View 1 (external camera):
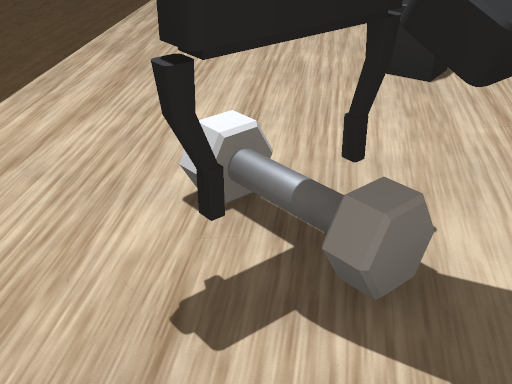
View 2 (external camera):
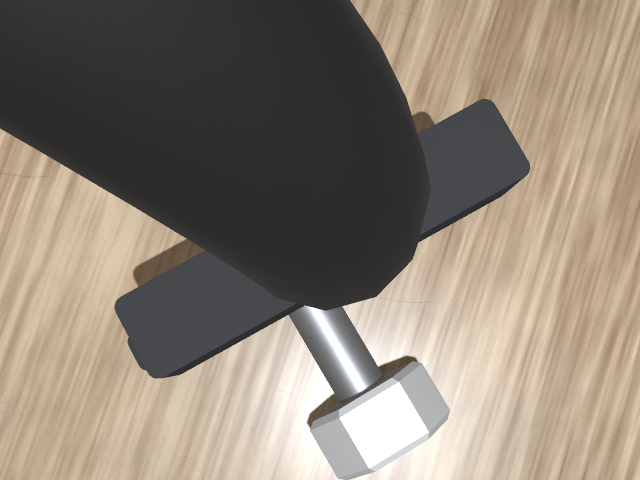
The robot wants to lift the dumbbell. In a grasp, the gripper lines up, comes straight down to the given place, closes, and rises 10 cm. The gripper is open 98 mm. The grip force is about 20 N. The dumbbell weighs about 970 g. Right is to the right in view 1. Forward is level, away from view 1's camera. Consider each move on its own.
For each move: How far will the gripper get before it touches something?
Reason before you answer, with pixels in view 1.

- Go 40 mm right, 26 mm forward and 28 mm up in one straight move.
Path of the gripper's tip: (288, 183) to (355, 120)
Height above the table: 40 mm to 68 mm
Nothing is in the way.
Answer: All the way

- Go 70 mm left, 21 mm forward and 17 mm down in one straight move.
Path of the gripper's tip: (288, 183) to (173, 192)
Height above the table: 40 mm to 23 mm
After 48 mm, a finger hits the dumbbell at (279, 168).
Answer: About 48 mm

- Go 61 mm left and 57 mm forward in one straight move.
Path of the gripper's tip: (288, 183) to (191, 143)
Height above the table: 40 mm to 40 mm
Nothing is in the way.
Answer: All the way
